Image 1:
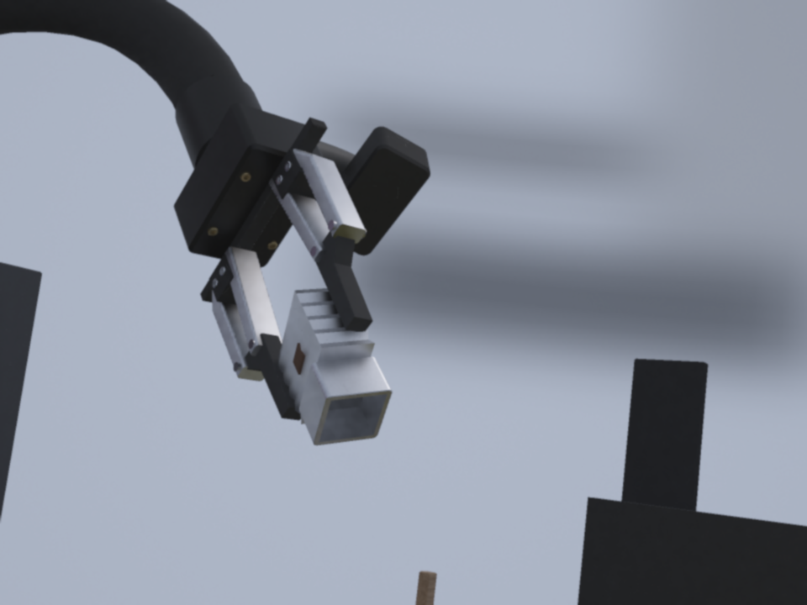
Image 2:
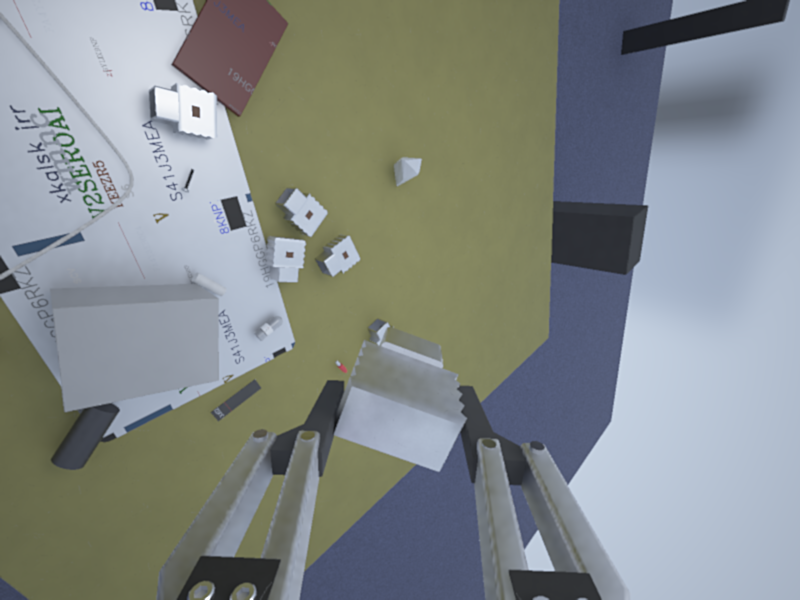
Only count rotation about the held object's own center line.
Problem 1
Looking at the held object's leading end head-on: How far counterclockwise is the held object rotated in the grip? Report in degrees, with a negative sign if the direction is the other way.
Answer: 18
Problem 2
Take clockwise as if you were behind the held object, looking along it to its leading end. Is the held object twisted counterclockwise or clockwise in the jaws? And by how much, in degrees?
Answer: Clockwise, 18 degrees
